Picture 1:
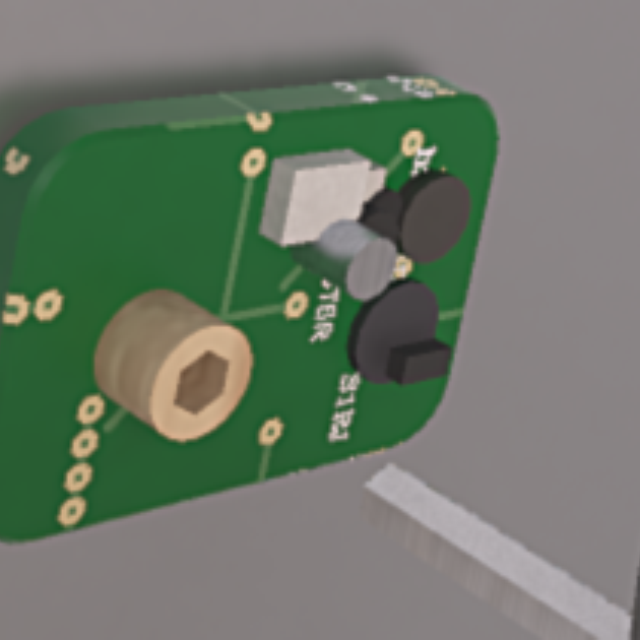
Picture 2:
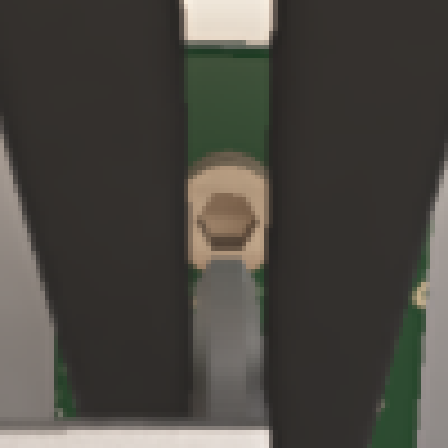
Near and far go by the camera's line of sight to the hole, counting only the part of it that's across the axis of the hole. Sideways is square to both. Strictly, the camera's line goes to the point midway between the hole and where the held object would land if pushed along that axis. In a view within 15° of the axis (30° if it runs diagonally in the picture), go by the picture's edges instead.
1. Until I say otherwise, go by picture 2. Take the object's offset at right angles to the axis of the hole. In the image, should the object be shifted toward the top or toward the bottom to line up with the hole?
Toward the top
